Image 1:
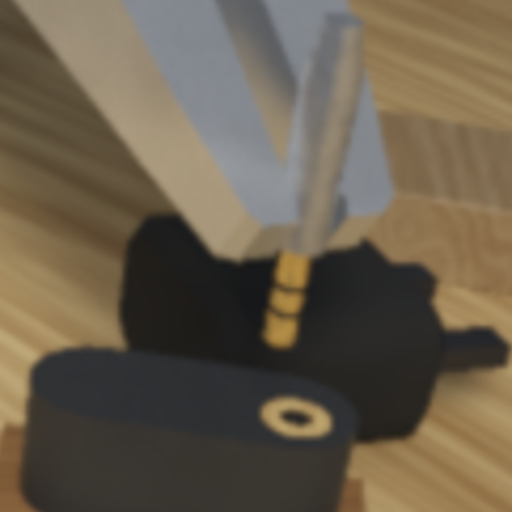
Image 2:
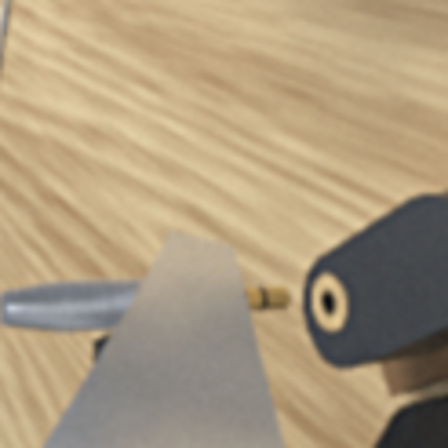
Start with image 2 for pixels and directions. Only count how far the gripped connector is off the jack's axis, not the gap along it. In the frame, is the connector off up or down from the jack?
up

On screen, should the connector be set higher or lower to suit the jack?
lower

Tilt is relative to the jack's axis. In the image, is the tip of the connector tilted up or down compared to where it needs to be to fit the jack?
down

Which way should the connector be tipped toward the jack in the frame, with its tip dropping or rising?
rising

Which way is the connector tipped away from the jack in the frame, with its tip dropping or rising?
dropping

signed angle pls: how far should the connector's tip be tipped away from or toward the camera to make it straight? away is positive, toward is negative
+2°

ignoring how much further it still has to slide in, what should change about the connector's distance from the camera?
make it farther

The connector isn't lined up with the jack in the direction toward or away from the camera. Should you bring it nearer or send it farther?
Farther

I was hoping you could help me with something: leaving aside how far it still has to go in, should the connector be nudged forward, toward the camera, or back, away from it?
back
